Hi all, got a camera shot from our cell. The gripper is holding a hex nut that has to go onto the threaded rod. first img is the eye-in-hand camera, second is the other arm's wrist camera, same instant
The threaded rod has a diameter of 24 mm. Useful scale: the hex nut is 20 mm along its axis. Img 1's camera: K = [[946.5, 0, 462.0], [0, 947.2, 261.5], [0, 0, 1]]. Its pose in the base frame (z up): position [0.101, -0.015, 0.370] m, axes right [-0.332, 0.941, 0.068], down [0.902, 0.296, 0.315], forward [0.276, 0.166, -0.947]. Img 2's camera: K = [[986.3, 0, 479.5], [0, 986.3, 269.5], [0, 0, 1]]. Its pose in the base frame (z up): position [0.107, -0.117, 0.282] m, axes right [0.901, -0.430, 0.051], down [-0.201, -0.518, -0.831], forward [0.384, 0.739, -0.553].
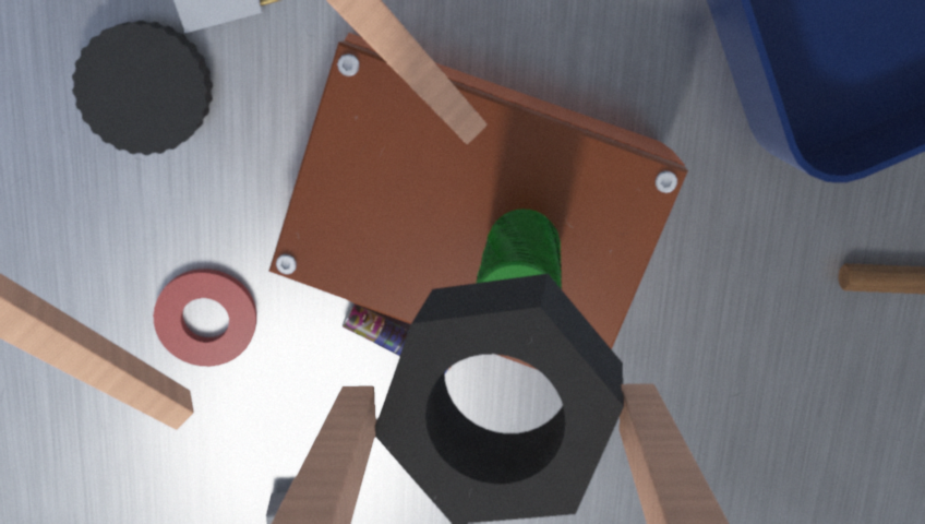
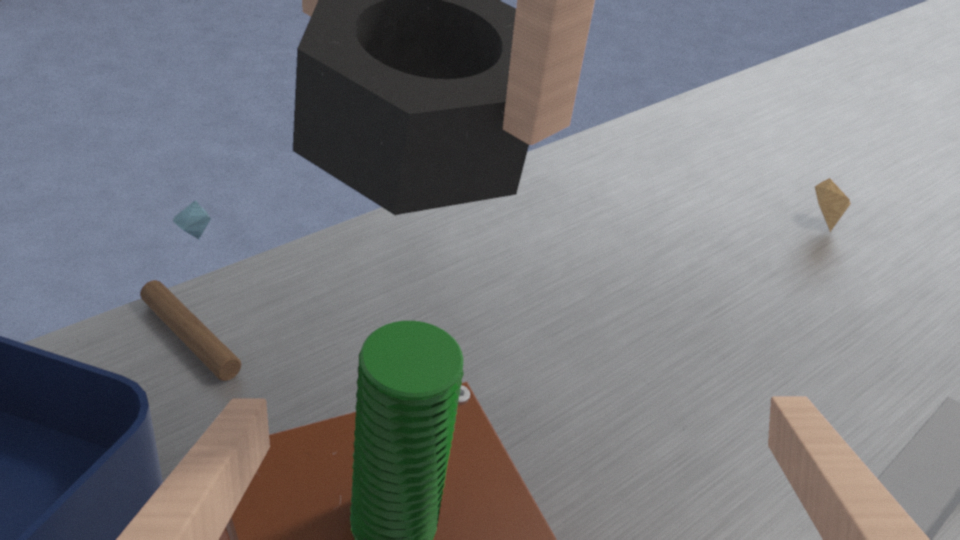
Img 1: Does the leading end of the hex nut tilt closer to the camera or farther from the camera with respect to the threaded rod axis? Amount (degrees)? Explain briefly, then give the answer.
If it were straight, the hex nut would be seen about 22° from end-on
It's seen about 23° from end-on
Its back end leans 23 - 22 = 1° farther from the camera, so its leading end points closer to the camera
Final answer: closer, 1 degree
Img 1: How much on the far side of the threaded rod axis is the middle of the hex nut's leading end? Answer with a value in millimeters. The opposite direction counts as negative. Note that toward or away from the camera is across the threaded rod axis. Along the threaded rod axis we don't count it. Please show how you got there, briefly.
Img 1: leading end at (507, 375), threaded rod at (516, 306)
Img 2: leading end at (414, 135), threaded rod at (412, 355)
Let g be the gap along the axis, d the offset away from img 1's camera, and s the offset to the right in img 1
s ≈ -0.5 mm
In img 1 it looks 13.5 mm out along the axis: 0.31 g + 0.95 d = 13.5
In img 2 it looks 38.6 mm out along the axis: 0.68 g + 0.48 d + 0.55 s = 38.6
Solving: g = 61.2 mm, d = -5.8 mm
Final answer: -5.8
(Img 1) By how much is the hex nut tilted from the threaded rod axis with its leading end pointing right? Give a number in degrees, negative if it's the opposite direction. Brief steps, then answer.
Leading end at (507, 375)
20 mm back along its center line: (494, 419)
If it were straight, that would be at (502, 419)
The difference has a component of 7.1 px left
At about 5.8 px/mm, that's 7.1 / 5.8 = 1.2 mm
Its back end leans asin(1.2 / 20) = 3° that way, so its leading end points right
Final answer: +3
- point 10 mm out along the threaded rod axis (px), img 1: (515, 318)
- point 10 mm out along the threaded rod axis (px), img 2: (415, 323)
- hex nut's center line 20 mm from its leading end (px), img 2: (429, 38)
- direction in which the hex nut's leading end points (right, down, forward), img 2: [-0.17, 0.70, 0.69]
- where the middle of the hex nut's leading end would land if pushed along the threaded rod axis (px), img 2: (392, 367)
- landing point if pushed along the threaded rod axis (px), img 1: (517, 284)
